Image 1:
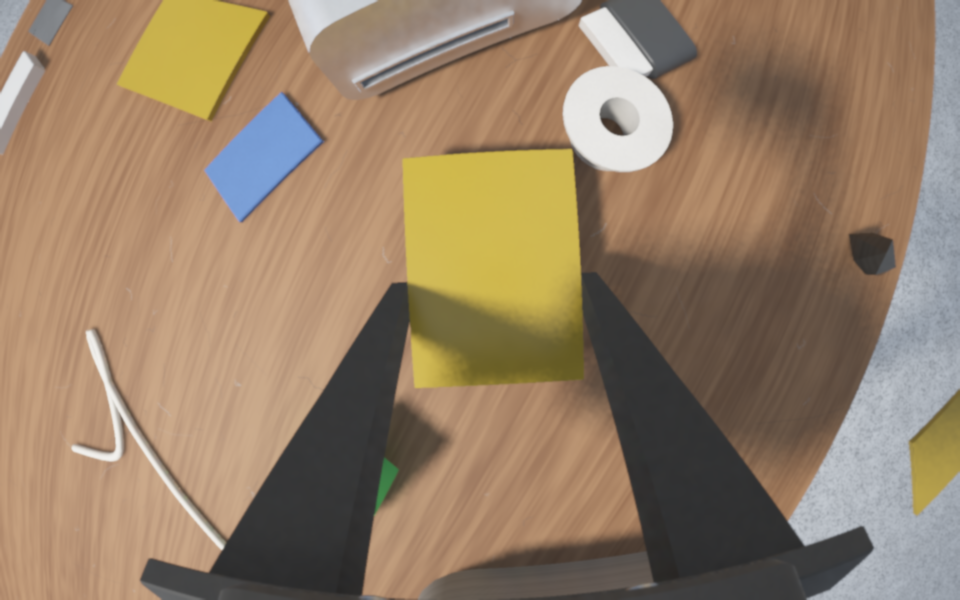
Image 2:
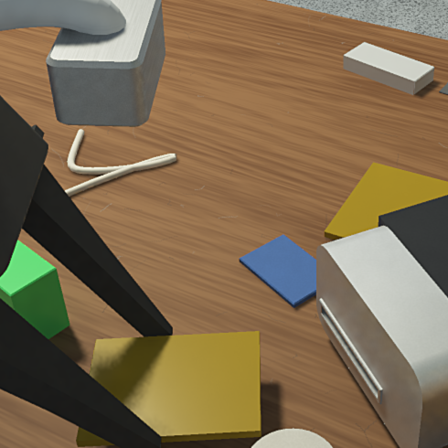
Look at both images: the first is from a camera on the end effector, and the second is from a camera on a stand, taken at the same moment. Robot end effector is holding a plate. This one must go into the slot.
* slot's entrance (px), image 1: (435, 51)
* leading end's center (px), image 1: (487, 153)
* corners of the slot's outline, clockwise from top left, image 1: (360, 82), (508, 18), (508, 25), (364, 88)
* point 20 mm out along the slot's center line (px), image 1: (459, 96)
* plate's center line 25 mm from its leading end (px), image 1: (491, 229)
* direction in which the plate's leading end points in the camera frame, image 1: [-0.05, -1.00, -0.04]
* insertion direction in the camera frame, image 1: [-0.42, -0.91, -0.02]
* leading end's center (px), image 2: (260, 380)
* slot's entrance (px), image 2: (347, 349)
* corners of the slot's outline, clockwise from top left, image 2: (321, 305), (377, 390), (376, 398), (321, 313)
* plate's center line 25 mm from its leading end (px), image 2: (202, 384)
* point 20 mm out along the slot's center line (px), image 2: (307, 364)
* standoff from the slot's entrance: 42 mm
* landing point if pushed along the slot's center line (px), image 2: (347, 349)
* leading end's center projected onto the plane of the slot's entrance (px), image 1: (435, 51)

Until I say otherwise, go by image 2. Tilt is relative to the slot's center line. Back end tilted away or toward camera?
away

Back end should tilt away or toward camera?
toward

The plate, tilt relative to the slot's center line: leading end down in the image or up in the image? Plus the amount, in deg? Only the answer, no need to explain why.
17° down

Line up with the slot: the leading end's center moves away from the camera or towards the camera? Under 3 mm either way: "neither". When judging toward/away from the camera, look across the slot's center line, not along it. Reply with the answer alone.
neither
